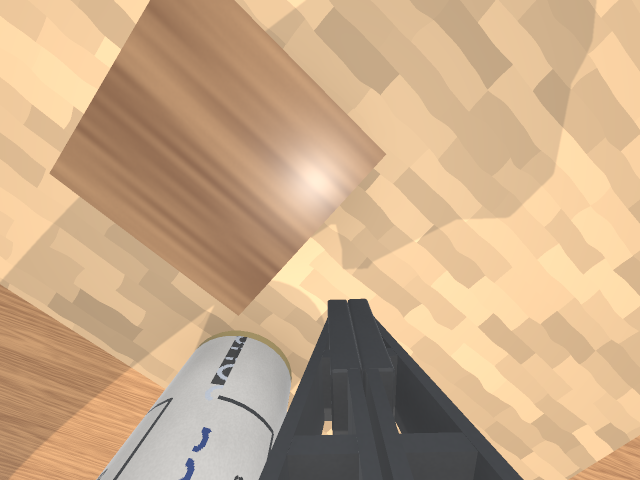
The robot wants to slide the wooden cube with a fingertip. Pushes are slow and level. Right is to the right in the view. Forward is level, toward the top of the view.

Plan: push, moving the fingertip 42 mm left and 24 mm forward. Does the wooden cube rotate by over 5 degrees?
Yes.

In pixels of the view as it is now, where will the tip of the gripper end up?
(227, 261)

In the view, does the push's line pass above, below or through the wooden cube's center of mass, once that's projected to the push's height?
Below it
